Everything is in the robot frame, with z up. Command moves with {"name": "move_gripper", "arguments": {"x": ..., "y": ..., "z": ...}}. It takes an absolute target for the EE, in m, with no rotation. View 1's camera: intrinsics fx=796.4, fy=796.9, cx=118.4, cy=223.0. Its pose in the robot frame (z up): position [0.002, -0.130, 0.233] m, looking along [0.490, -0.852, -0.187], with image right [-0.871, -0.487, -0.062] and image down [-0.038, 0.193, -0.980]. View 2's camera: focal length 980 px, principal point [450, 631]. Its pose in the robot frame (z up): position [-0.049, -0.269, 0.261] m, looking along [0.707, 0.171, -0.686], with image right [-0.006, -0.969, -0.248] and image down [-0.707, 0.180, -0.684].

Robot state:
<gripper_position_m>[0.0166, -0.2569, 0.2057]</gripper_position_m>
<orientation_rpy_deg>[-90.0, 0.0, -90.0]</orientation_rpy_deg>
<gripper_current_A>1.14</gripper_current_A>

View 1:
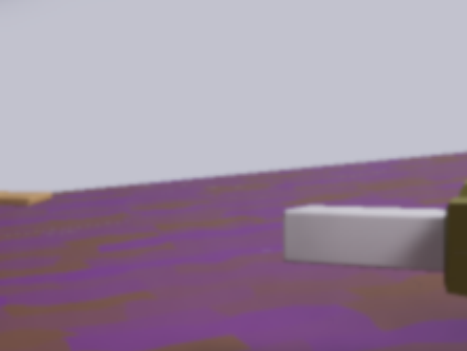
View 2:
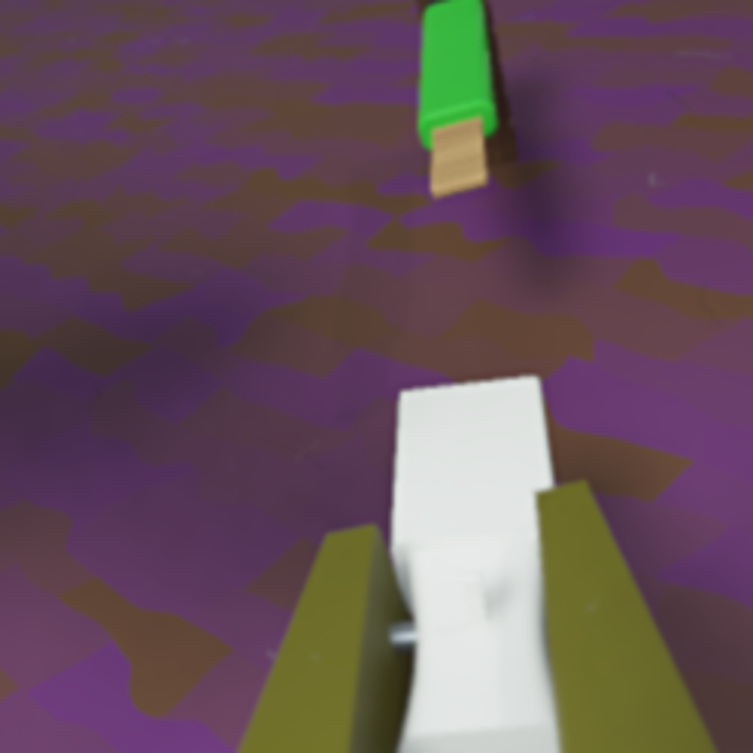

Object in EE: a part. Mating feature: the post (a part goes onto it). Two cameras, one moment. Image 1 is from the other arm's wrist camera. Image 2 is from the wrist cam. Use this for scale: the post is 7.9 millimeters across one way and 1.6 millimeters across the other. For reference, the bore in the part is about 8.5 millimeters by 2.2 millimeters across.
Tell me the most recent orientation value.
[-90.0, 0.0, -90.0]
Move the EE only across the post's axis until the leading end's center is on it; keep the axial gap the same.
{"name": "move_gripper", "arguments": {"x": 0.0166, "y": -0.2572, "z": 0.2102}}
